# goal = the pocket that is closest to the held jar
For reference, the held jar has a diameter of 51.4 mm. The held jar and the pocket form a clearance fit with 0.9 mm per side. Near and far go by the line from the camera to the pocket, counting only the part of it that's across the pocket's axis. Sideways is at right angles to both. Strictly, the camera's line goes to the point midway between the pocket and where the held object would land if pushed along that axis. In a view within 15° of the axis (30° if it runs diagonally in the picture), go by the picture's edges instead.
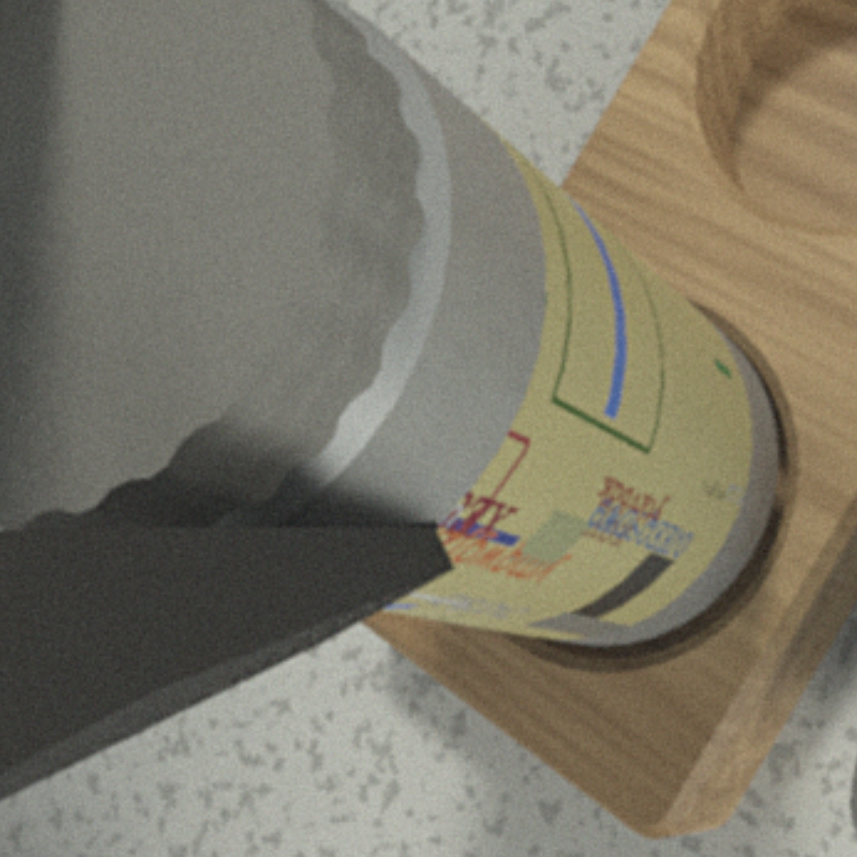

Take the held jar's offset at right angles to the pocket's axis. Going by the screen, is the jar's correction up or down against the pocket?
The correction is down on the screen.
